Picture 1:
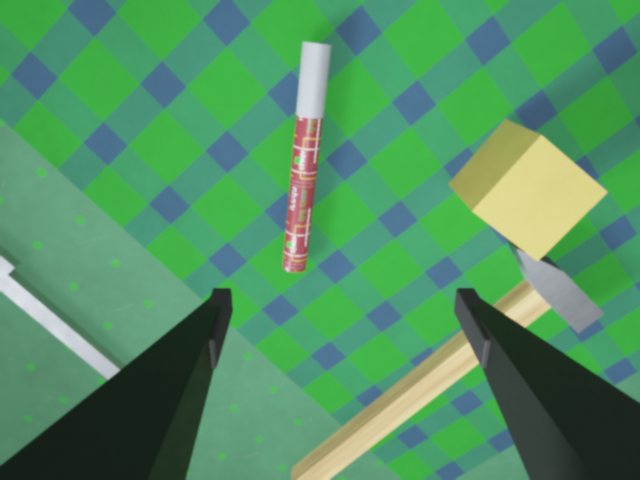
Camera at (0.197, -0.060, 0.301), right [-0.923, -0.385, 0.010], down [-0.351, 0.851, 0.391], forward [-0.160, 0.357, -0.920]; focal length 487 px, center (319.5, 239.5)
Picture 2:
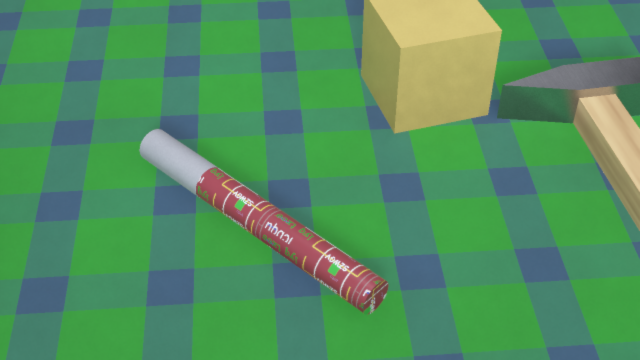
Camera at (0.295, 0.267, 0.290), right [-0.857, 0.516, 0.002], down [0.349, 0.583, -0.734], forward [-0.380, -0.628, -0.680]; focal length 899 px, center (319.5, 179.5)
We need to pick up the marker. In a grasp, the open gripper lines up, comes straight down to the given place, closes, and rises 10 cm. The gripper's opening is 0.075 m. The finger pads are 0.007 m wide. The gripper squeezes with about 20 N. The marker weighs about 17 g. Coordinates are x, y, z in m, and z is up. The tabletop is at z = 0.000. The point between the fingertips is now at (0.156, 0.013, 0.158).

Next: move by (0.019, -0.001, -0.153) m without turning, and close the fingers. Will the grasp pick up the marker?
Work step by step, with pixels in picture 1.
Open fingertips: (242, 164) and (363, 164)
Their height above the table: 0.005 m
Way in: clear.
The fingers overlap it by 0.011 m from their tips.
Width at the pads: 0.016 m
Once gripped, the pads press on it about 5° from head-on.
Weight: about 17 g
Center of mass: (304, 164), 0.001 m horizontally from the middle of where it's gripped
The pads can hold that.
Answer: Yes

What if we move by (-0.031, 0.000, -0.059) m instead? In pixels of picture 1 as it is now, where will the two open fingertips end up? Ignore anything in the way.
(316, 257) and (479, 257)

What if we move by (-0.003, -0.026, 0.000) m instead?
(268, 236) and (502, 237)
